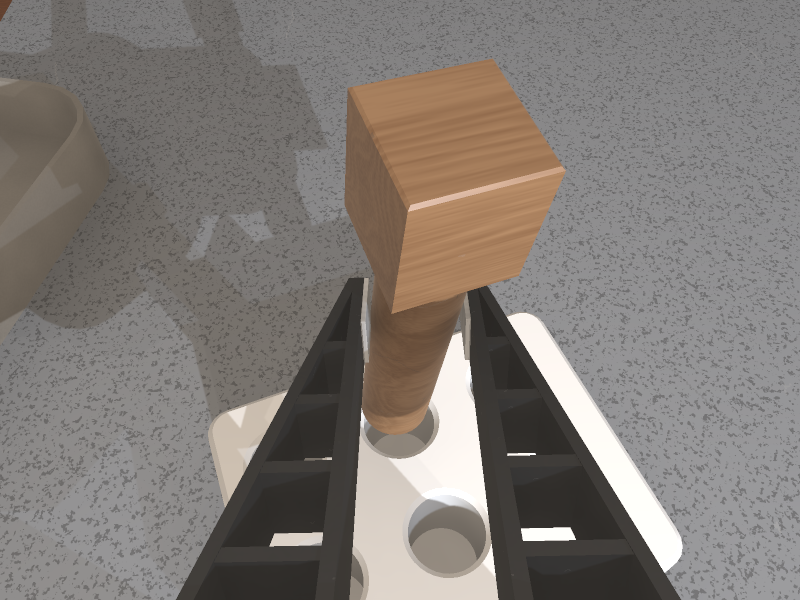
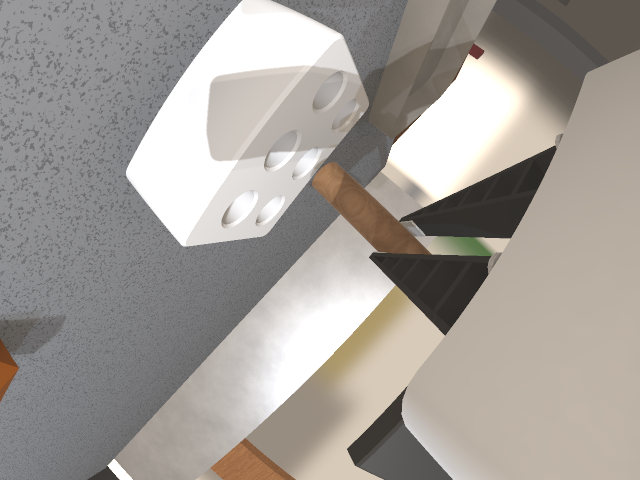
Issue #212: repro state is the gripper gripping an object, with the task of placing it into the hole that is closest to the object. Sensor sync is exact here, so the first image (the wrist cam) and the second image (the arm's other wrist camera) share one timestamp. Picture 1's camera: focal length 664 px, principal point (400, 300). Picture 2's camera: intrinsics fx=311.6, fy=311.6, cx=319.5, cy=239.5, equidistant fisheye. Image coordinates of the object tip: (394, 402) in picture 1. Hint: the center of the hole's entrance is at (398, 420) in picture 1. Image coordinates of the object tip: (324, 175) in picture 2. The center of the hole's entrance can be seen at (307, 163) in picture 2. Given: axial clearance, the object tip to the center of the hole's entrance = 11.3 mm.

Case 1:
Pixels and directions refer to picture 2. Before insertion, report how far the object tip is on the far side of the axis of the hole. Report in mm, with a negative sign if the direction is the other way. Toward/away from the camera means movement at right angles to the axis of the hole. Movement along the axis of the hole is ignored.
-0.3
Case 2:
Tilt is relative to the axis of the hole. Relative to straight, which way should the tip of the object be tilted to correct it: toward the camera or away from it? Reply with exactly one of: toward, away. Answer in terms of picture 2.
toward
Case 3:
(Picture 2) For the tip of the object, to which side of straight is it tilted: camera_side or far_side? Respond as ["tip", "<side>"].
["tip", "far_side"]
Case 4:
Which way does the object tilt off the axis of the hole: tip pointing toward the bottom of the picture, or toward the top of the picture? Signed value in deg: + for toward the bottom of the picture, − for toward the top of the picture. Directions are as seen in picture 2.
-3
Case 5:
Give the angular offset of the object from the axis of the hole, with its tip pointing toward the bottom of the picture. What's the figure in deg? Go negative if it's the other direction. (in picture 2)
-3
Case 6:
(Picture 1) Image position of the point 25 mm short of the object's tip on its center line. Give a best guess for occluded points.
(403, 360)
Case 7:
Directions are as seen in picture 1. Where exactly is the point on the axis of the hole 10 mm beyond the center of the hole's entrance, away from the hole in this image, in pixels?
(398, 402)
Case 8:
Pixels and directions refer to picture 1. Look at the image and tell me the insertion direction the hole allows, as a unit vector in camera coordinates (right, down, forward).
[0.01, 0.60, 0.80]
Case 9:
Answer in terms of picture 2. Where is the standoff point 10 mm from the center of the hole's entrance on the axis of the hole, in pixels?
(321, 175)
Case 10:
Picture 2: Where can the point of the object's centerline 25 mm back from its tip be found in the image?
(359, 208)
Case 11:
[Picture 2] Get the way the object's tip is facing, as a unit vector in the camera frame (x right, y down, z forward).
[-0.66, -0.70, 0.29]
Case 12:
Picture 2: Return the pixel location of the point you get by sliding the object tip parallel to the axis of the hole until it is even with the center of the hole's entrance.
(308, 161)
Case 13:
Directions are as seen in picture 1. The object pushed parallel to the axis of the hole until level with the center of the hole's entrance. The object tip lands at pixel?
(395, 423)
